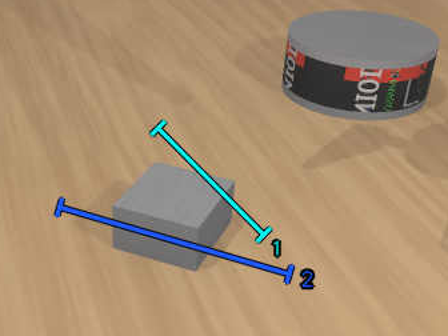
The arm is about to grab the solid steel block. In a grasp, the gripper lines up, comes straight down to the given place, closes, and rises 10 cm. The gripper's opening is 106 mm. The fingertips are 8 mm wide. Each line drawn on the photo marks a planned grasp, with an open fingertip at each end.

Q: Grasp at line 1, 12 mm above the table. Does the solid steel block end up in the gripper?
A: No
